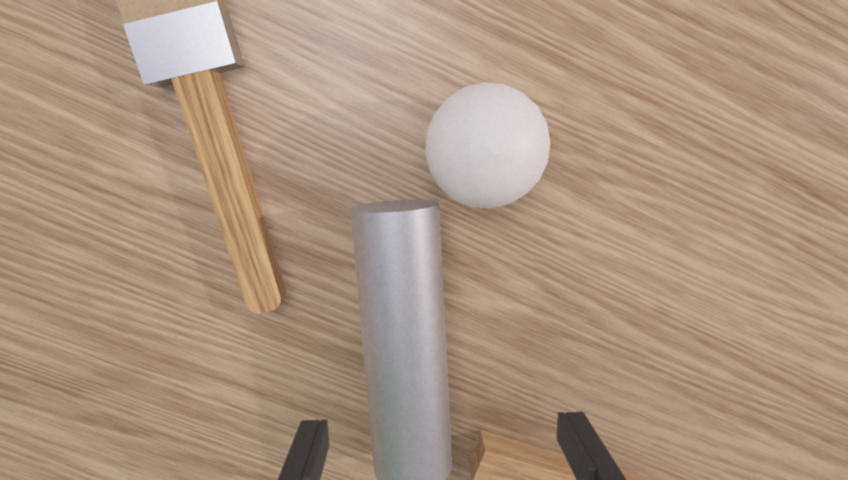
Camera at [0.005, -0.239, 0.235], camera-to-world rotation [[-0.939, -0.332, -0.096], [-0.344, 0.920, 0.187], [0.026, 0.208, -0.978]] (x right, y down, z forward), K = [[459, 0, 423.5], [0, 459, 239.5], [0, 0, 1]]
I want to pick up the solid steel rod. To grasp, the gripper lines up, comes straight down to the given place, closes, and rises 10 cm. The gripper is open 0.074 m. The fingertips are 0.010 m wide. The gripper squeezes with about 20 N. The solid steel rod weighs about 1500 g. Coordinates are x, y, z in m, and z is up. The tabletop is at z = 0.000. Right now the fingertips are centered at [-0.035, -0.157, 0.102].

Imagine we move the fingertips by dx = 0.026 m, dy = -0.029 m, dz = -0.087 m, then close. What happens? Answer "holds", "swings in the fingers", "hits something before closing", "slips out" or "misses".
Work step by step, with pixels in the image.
Open fingertips: [326, 257] and [476, 254]
Their height above the table: 0.015 m
Way in: clear.
The fingers overlap it by 0.026 m from their tips.
Width at the pads: 0.041 m
Once gripped, the pads press on it head-on.
Weight: about 1500 g
Center of mass: [404, 343], 0.044 m horizontally from the middle of where it's gripped
That's more twist than the pads can resist.
Answer: swings in the fingers
